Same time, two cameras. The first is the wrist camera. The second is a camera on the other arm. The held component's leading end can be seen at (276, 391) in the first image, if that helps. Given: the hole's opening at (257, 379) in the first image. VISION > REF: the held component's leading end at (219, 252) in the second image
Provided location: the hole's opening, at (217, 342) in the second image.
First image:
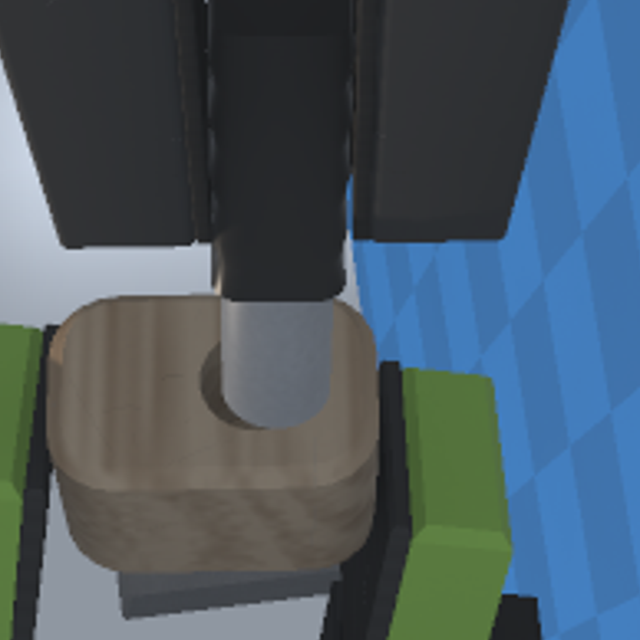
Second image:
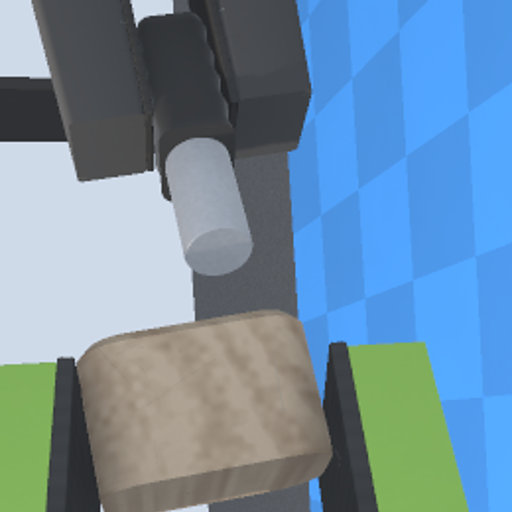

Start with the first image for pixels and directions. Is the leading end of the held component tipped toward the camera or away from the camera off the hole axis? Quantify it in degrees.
Toward, 16.0 degrees
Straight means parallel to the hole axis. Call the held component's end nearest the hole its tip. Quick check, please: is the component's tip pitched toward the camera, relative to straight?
Yes
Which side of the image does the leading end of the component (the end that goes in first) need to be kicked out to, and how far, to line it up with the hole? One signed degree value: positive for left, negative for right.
-2.3°
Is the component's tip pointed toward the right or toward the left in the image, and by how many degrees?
Toward the left, 2.3°
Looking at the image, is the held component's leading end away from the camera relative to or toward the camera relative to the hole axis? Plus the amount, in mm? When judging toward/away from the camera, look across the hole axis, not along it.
Toward, 6.0 mm
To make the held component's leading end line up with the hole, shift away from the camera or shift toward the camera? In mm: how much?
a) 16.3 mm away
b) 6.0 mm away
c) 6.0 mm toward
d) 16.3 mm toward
b
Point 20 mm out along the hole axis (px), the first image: (250, 250)
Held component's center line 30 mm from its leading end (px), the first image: (280, 80)
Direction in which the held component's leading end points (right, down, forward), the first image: [0.00, 0.66, 0.75]
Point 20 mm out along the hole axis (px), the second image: (186, 197)
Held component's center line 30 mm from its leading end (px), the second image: (178, 87)
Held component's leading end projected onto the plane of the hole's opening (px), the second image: (234, 321)
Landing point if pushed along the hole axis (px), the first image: (278, 443)
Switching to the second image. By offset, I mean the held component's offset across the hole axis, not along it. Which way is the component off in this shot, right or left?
It's off to the right.
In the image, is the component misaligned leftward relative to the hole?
No
